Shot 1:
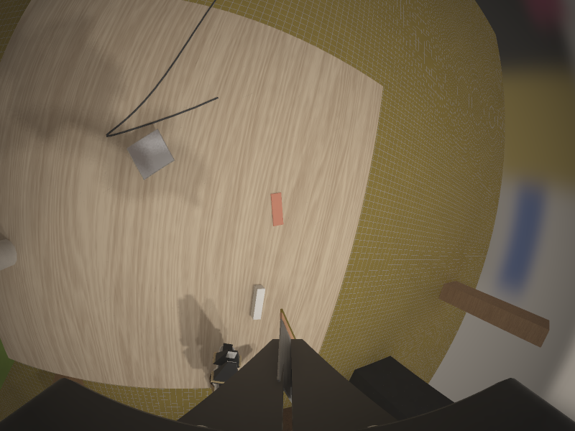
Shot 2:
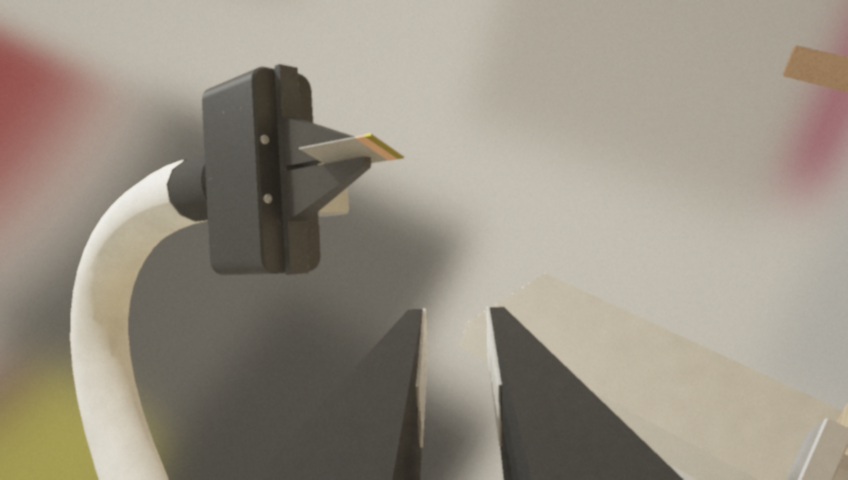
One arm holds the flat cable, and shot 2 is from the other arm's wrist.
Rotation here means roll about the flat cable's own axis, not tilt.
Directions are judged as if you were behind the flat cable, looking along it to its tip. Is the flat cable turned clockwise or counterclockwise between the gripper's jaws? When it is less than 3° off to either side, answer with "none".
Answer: Counterclockwise
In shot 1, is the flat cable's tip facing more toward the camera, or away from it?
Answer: Away
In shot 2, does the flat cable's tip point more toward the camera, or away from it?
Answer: Toward
